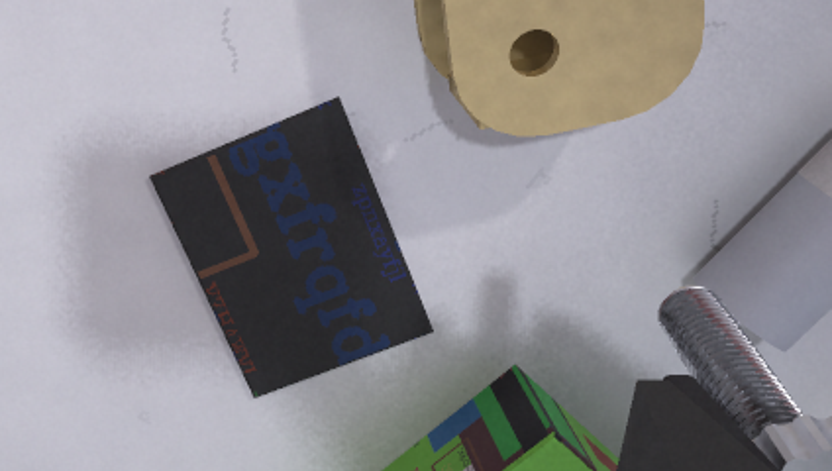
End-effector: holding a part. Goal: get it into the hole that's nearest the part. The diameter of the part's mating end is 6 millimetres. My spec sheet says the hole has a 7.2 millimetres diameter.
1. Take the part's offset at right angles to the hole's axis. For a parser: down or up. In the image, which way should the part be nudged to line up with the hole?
up
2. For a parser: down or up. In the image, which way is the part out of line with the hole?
down
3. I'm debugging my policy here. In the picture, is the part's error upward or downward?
Downward
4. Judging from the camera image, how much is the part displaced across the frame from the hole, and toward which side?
5.7 mm toward the left
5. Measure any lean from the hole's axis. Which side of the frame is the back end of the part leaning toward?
Left
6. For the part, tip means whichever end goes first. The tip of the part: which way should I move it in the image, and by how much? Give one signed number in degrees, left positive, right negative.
6°
